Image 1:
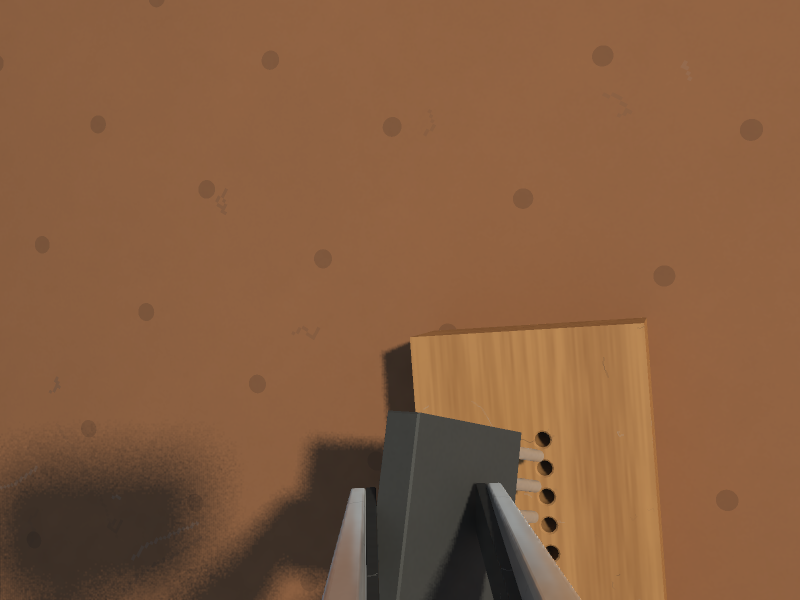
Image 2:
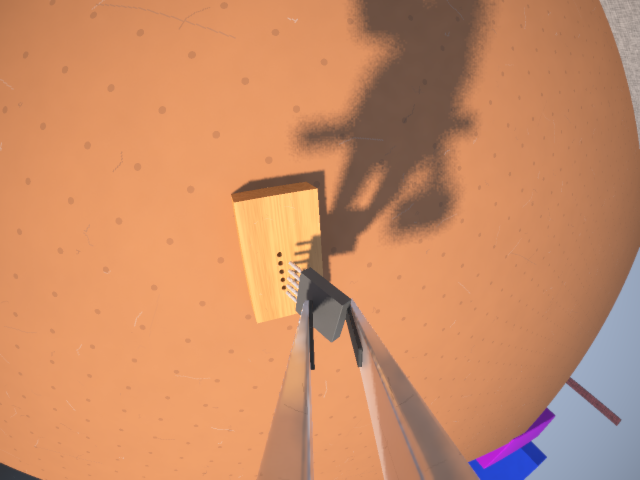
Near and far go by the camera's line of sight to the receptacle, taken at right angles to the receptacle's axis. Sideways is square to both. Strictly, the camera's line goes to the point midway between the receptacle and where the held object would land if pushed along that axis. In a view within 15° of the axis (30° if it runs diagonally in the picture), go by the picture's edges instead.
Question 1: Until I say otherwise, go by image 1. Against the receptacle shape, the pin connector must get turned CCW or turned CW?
CCW

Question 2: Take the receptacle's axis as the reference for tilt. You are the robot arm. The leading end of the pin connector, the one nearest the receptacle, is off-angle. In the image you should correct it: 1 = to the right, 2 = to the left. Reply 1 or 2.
2

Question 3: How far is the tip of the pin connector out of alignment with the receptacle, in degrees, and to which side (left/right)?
28.8 degrees, right

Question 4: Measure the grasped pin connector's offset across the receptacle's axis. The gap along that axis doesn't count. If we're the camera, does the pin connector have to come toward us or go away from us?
toward us

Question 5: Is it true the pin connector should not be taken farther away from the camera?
Yes

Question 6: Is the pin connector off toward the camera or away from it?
away

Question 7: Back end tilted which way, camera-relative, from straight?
Toward the camera.

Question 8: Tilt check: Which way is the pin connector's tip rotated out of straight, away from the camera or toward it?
The tip is rotated 1.6° away from the camera.

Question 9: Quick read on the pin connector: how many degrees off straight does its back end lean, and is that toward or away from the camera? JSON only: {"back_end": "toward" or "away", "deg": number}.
{"back_end": "toward", "deg": 1.6}
